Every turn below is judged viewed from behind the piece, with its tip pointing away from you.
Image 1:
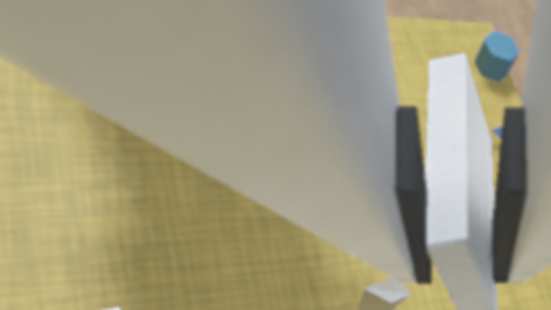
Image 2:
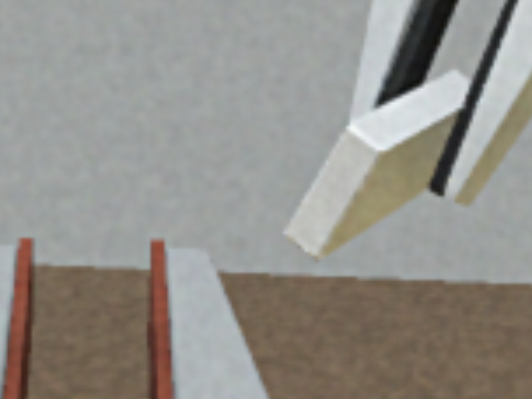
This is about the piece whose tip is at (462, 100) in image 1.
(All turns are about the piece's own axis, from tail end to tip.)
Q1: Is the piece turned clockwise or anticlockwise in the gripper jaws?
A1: anticlockwise
